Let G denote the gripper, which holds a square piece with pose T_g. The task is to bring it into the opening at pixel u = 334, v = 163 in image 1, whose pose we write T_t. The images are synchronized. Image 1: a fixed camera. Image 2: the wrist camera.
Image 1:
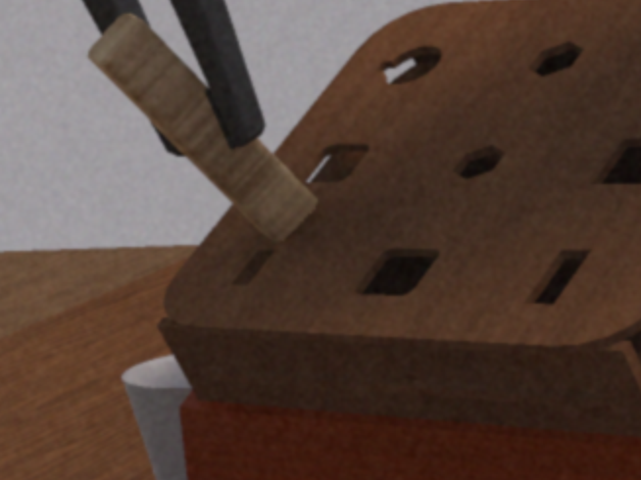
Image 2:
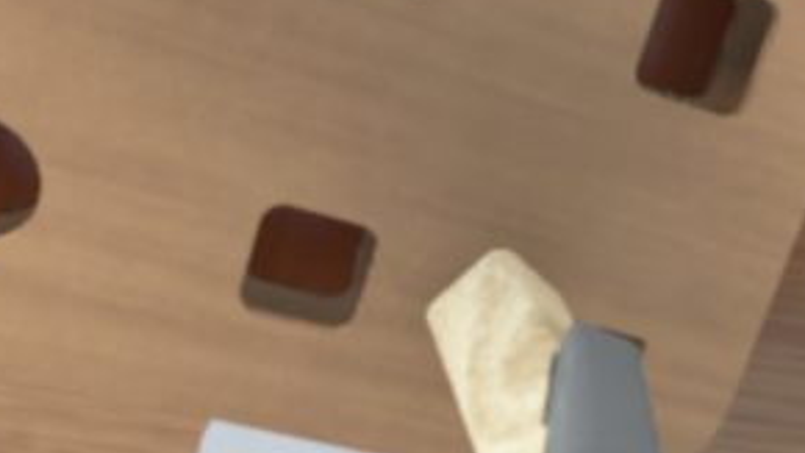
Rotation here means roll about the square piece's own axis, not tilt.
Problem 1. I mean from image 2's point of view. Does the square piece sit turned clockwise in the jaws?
Yes
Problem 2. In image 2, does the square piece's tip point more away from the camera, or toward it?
Away
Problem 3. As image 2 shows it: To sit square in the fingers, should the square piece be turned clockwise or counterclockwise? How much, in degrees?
Counterclockwise, 25°
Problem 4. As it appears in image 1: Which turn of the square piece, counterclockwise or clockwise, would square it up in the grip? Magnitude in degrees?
Counterclockwise, 25°
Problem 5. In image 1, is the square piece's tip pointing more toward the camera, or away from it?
Away
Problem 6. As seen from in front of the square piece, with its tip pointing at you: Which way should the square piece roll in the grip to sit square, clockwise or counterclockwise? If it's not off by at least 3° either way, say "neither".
Clockwise
